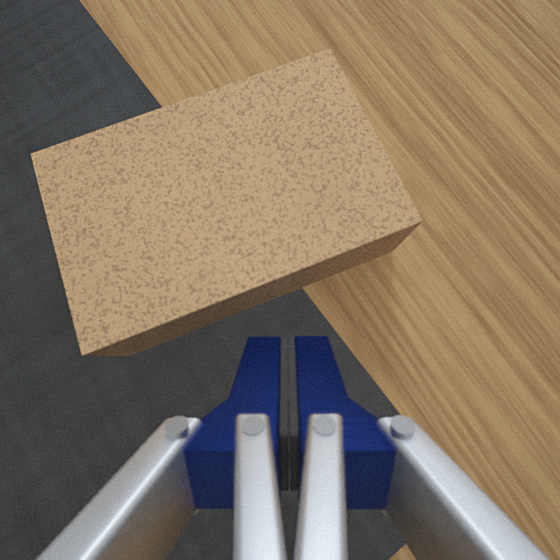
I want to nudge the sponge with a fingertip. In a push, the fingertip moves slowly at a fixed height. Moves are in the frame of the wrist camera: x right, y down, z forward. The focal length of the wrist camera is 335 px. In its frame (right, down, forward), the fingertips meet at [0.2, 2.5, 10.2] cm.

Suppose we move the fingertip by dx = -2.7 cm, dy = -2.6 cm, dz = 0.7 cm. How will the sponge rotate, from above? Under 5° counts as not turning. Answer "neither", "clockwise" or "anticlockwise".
clockwise

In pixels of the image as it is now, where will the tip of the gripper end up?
[202, 274]
